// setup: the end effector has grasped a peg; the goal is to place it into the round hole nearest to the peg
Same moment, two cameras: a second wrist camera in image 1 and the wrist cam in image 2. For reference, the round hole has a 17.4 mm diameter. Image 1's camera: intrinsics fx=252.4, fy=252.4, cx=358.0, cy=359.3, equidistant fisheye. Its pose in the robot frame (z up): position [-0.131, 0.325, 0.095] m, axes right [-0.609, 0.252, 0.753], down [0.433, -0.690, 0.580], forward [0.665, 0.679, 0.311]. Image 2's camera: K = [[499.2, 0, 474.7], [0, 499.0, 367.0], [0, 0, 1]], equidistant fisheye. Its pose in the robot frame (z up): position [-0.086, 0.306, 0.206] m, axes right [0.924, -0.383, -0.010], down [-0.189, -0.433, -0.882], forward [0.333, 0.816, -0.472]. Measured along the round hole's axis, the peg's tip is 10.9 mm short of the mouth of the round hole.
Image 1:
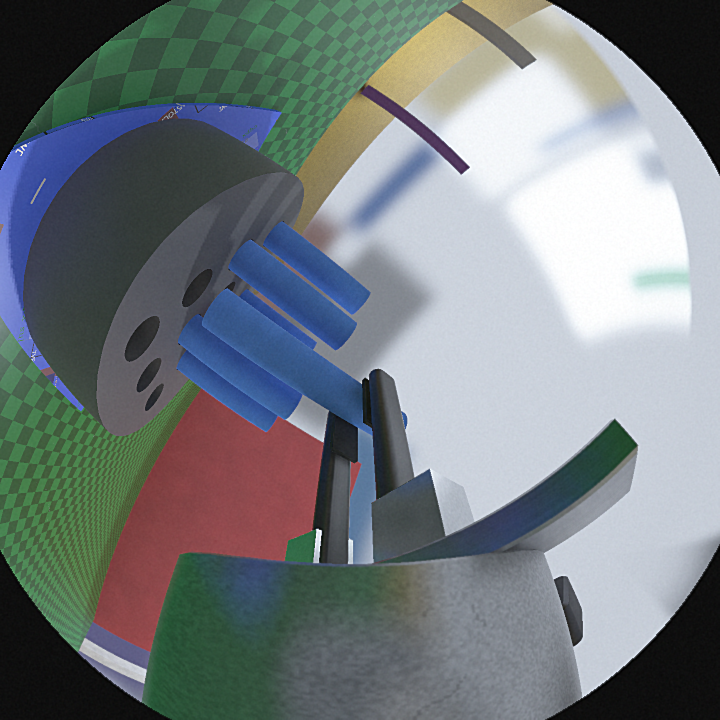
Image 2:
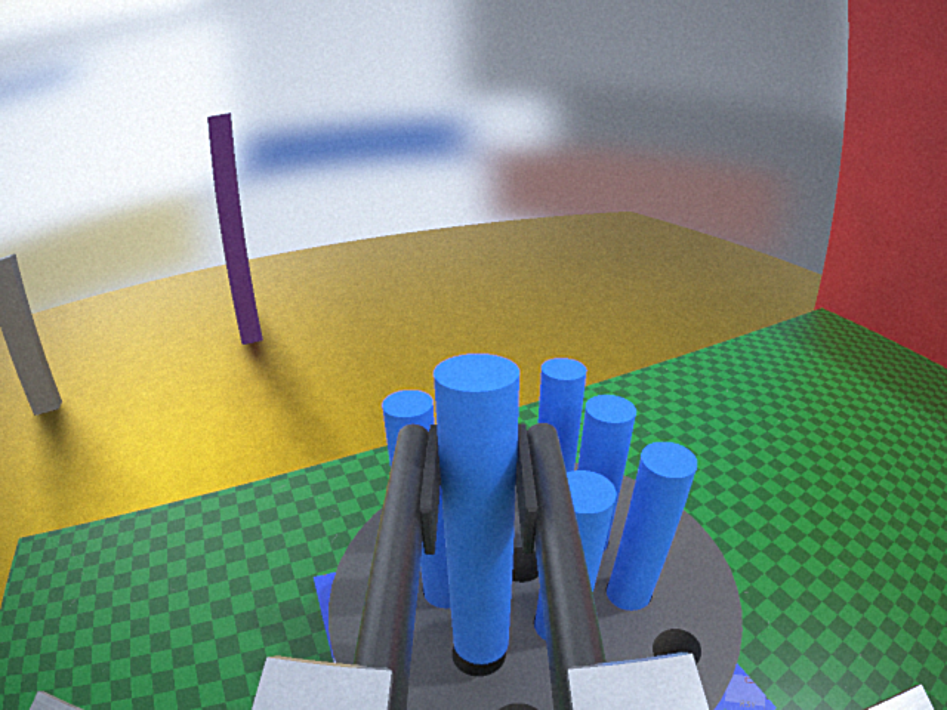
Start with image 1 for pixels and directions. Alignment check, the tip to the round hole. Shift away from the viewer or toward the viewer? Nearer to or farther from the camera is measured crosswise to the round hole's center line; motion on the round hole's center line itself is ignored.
Away
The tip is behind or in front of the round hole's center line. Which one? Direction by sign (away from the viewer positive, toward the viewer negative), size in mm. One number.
-1.0
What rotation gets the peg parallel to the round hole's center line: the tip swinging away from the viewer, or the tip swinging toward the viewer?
Away
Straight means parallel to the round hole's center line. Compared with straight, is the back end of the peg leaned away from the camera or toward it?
Away from the camera
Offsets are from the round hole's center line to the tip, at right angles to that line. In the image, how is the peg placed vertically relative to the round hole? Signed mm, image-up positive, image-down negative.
-1.4 mm
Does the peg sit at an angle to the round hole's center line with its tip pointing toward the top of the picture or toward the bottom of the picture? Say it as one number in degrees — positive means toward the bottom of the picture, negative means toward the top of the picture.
2
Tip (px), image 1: (215, 307)
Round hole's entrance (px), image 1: (197, 288)
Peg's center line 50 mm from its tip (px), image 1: (322, 381)
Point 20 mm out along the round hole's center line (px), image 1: (236, 318)
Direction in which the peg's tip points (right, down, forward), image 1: [-0.76, -0.55, -0.35]
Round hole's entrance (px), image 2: (478, 653)
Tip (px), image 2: (481, 641)
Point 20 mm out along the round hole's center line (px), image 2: (478, 621)
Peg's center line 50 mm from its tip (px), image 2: (479, 526)
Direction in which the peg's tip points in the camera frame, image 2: [0.02, 0.90, 0.43]
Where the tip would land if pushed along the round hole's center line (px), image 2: (481, 657)
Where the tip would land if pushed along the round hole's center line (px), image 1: (194, 290)
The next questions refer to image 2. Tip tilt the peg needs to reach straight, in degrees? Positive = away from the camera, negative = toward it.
+3°
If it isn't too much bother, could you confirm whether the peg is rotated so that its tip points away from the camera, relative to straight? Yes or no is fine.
No
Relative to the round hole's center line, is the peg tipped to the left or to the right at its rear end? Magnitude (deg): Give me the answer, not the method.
0 deg
